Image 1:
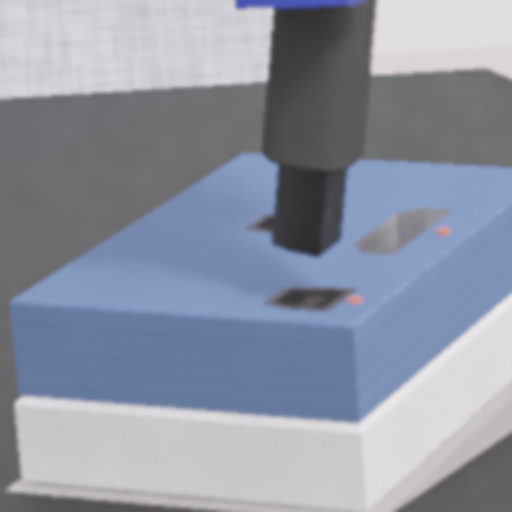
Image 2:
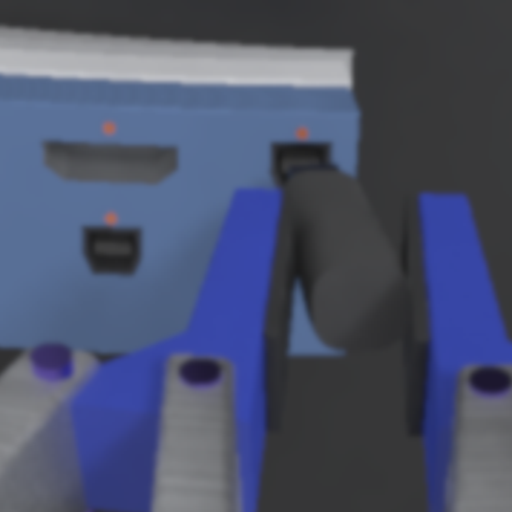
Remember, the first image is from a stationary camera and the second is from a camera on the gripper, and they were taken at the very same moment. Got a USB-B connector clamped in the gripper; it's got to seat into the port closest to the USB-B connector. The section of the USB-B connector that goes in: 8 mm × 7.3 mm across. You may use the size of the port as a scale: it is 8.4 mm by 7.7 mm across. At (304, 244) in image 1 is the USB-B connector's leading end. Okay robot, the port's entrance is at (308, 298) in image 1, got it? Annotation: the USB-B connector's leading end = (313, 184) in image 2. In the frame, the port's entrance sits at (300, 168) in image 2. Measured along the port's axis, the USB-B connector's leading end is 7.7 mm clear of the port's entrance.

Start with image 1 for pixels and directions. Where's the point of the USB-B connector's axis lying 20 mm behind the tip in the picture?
(317, 97)
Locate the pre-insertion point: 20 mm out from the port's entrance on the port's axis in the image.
(298, 150)
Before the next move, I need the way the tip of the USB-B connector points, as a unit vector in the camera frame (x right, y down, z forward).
[-0.10, 0.88, 0.46]
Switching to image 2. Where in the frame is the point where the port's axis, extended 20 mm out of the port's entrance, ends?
(312, 221)
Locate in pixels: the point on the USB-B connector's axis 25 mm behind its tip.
(332, 233)
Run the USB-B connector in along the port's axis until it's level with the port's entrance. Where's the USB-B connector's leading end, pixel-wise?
(308, 165)
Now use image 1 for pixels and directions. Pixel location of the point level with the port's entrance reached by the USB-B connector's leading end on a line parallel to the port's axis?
(308, 301)
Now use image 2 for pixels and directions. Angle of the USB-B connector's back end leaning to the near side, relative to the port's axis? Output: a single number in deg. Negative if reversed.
9
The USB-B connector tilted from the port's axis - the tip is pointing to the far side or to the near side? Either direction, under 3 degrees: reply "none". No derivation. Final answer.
far side
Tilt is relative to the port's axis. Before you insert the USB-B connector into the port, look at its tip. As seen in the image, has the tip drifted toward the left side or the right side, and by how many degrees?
The left side, 2 degrees
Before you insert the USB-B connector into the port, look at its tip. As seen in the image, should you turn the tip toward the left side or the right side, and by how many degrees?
The right side, 2 degrees
